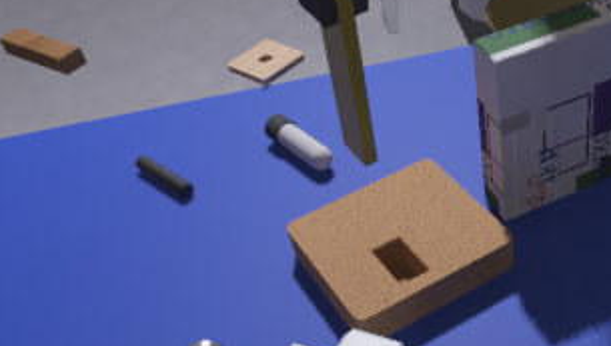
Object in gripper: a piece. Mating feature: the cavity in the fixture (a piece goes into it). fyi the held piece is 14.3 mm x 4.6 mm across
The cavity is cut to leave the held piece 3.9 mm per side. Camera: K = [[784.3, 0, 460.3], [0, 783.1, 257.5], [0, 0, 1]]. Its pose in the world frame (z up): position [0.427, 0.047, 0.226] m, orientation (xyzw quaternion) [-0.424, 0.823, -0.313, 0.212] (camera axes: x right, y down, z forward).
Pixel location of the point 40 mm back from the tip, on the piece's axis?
(343,53)
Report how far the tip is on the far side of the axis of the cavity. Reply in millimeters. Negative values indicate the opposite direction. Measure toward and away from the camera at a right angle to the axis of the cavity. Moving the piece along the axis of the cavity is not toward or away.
-1
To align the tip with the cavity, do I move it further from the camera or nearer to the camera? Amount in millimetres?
further, 1 mm
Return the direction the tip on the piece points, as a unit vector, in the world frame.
[0.09, 0.00, -1.00]
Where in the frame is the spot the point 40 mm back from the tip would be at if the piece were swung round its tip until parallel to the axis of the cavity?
(337,47)
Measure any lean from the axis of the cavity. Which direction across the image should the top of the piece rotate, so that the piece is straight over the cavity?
Left
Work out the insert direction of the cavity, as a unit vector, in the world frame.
[0.00, 0.00, -1.00]
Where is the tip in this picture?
(361,154)
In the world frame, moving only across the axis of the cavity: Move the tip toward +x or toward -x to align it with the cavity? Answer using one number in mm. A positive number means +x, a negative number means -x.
-2
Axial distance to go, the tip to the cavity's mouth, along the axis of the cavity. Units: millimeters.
52 mm
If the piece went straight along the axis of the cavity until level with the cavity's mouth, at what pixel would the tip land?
(385,263)
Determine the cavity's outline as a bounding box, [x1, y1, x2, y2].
[371, 236, 428, 284]
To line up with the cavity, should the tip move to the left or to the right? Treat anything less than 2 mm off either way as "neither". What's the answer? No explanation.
right
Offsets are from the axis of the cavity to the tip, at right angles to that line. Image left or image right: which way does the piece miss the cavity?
Image left
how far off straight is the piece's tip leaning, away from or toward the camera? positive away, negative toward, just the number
+5°
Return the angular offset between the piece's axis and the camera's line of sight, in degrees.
48°
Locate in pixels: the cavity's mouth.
(399,259)
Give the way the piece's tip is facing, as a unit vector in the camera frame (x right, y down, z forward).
[0.04, 0.64, 0.77]
